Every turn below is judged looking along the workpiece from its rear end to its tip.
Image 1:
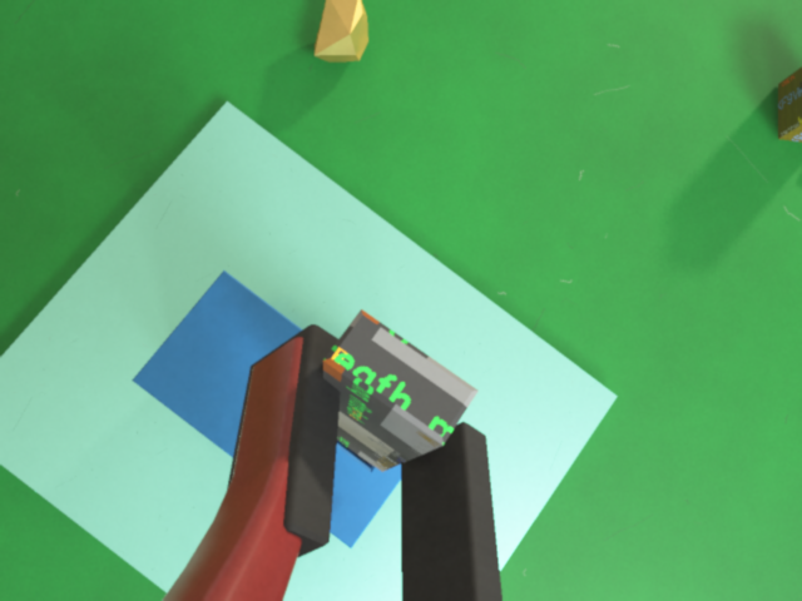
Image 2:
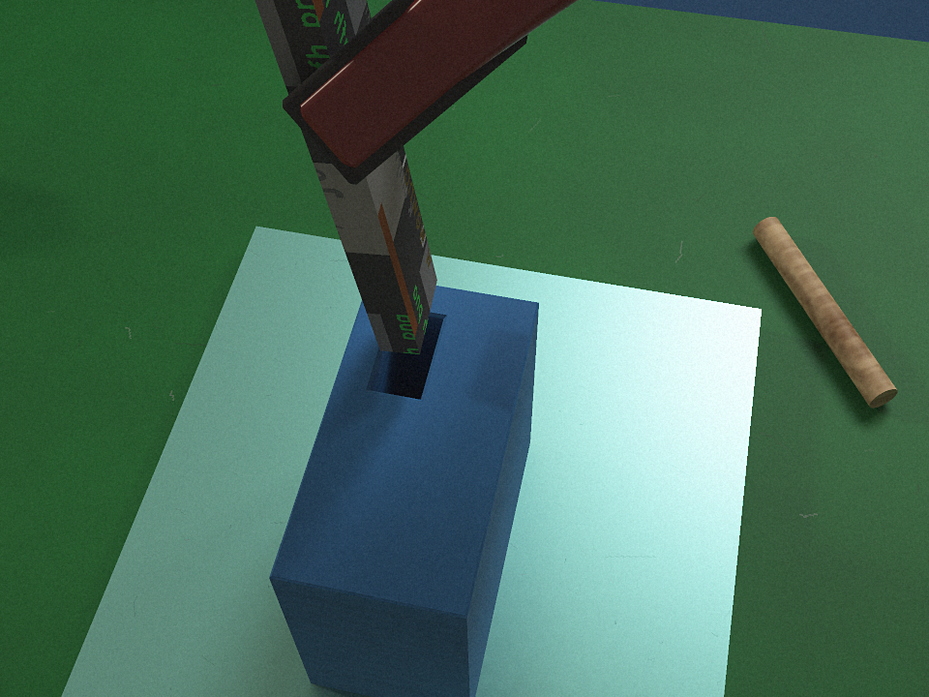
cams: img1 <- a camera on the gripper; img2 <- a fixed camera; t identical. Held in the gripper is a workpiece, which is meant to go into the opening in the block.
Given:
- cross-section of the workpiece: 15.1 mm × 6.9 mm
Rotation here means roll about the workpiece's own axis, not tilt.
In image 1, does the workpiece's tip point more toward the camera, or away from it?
Away
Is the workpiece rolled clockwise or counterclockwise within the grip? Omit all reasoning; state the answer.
Clockwise
